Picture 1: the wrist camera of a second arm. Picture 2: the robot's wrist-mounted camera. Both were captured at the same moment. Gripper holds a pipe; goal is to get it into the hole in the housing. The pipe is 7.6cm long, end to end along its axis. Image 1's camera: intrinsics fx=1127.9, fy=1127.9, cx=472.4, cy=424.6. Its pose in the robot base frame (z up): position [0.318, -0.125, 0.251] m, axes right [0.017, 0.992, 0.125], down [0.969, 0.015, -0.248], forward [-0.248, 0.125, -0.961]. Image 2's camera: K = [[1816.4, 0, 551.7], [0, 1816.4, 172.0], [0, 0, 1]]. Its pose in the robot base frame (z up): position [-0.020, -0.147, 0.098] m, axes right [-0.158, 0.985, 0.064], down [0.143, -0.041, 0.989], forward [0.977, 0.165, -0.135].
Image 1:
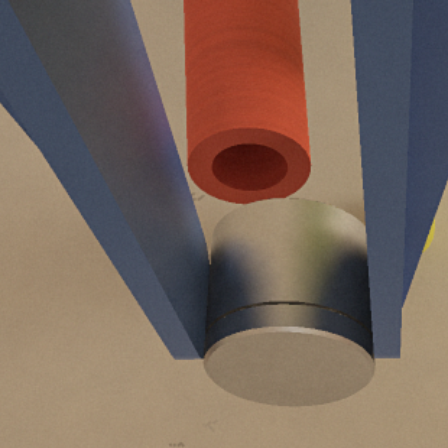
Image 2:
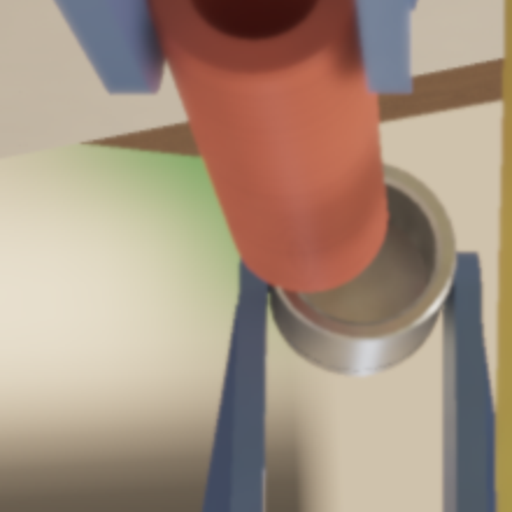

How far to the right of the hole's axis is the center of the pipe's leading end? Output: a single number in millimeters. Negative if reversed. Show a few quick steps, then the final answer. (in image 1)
Tip at (250, 167), hole at (294, 244)
Gap along the axis ≈ 15.7 mm
Pushed straight in, it lands at (245, 243)
Its miss has a component of 48.1 px to the left
Scale that way ≈ 6.05 px/mm
Offset = 48.1 / 6.05 = 8.0 mm
Answer: -8.0
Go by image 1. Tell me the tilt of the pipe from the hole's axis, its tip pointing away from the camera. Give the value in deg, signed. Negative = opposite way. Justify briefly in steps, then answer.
Tip at (250, 167)
30 mm back along its center line: (243, 36)
If it were straight, that would be at (257, 35)
The difference has a component of 2.0 px further from the camera
At about 3.91 px/mm, that's 2.0 / 3.91 = 0.5 mm
Its rear end leans asin(0.5 / 30) = 1° that way, so its tip points nearer to the camera
Answer: -1
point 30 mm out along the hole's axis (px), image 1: (298, 103)
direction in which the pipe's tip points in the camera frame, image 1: [0.12, 0.90, -0.41]
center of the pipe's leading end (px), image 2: (308, 216)
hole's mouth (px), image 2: (362, 248)
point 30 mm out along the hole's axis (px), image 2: (373, 183)
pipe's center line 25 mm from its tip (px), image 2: (294, 154)
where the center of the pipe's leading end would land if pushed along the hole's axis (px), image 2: (306, 248)
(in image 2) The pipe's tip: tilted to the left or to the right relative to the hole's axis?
right
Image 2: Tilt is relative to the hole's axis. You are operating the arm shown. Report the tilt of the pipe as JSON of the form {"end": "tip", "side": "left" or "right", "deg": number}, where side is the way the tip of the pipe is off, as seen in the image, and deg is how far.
{"end": "tip", "side": "right", "deg": 5}
